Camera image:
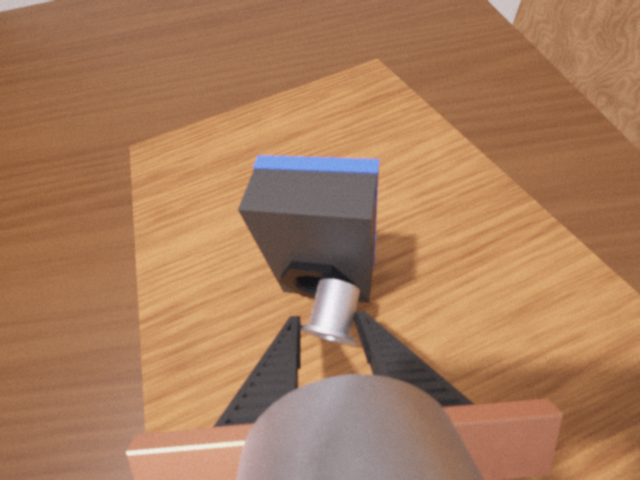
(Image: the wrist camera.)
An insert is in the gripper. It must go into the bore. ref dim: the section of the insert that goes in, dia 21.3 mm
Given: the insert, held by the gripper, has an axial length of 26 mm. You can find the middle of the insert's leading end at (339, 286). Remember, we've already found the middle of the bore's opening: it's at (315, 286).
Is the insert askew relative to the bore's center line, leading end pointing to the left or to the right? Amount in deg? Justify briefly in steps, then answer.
Leading end at (339, 286)
20 mm back along its center line: (330, 325)
If it were straight, that would be at (333, 324)
The difference has a component of 2.5 px to the left
At about 2.06 px/mm, that's 2.5 / 2.06 = 1.2 mm
Its rear end leans asin(1.2 / 20) = 3° that way, so its leading end points to the right
Final answer: 3° right
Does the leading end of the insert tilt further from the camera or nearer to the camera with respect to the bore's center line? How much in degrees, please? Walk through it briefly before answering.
Leading end at (339, 286)
20 mm back along its center line: (330, 325)
If it were straight, that would be at (333, 324)
The difference has a component of 1.7 px further from the camera
At about 0.61 px/mm, that's 1.7 / 0.61 = 2.8 mm
Its rear end leans asin(2.8 / 20) = 8° that way, so its leading end points nearer to the camera
Final answer: 8° nearer
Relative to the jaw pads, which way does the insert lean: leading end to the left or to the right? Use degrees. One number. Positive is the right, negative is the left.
19
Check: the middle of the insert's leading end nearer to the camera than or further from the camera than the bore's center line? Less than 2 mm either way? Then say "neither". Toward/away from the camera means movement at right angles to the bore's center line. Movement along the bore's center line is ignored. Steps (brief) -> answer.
Leading end at (339, 286), bore at (315, 286)
Gap along the axis ≈ 1.8 mm
Pushed straight in, it lands at (339, 283)
Its miss has a component of 7.3 px nearer to the camera
Scale that way ≈ 0.75 px/mm
Offset = 7.3 / 0.75 = 9.7 mm
Final answer: Nearer
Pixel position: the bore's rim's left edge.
(295, 282)
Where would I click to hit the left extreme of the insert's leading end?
(319, 281)
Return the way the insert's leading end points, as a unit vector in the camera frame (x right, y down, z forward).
[0.25, -0.89, 0.39]
